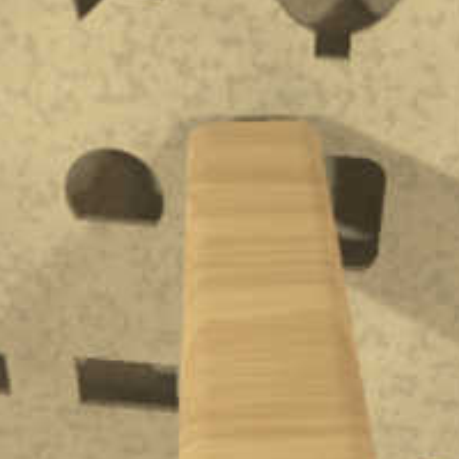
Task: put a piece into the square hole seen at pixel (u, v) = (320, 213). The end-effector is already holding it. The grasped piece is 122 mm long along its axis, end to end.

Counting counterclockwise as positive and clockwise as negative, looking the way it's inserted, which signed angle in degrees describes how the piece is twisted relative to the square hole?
3°

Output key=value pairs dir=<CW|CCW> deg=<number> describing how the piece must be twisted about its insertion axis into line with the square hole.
dir=CW deg=3

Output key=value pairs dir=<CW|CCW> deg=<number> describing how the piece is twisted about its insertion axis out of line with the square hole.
dir=CCW deg=3

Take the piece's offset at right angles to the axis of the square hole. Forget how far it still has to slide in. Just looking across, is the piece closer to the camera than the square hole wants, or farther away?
closer

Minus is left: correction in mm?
15.6 mm

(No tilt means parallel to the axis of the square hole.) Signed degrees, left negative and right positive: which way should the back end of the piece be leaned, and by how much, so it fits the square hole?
-9°
